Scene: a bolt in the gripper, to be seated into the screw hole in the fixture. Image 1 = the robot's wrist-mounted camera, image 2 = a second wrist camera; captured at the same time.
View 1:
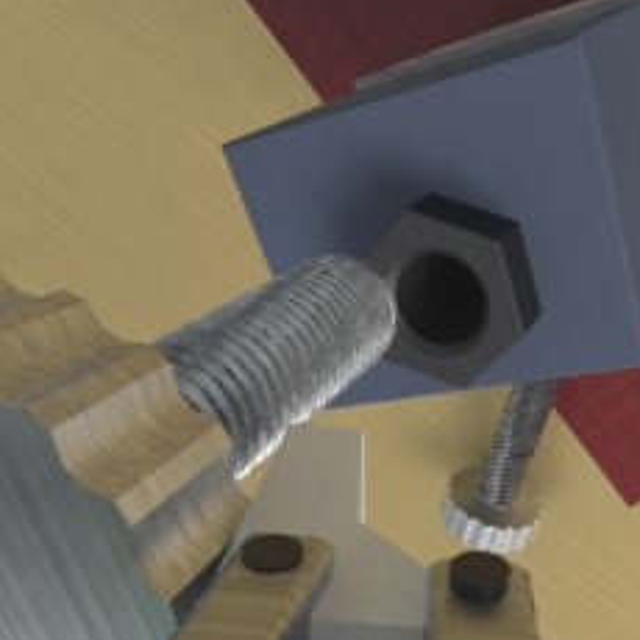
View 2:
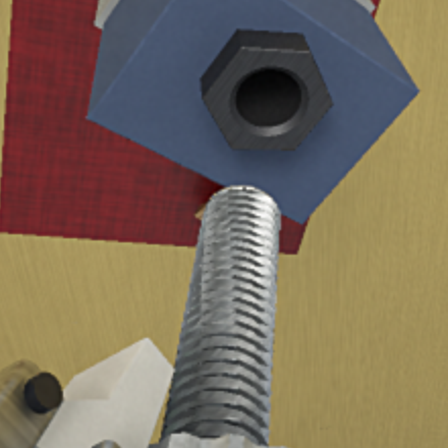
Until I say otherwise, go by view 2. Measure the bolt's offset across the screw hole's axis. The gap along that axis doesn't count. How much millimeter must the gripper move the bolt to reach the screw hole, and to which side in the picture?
13.8 mm to the right

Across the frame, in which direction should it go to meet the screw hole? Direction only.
right

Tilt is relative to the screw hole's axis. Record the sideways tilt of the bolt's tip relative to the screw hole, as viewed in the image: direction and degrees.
Right, 9°

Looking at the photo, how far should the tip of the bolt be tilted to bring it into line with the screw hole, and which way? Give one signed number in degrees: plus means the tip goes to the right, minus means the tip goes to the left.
-9°

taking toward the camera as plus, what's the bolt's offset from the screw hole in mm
-6.0 mm

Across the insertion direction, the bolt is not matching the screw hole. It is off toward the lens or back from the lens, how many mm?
Back from the lens, 6.0 mm.

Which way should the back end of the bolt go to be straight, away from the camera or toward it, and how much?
Away from the camera, 2 degrees.

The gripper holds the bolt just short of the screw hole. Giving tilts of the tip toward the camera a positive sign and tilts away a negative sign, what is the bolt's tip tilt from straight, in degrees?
-2°
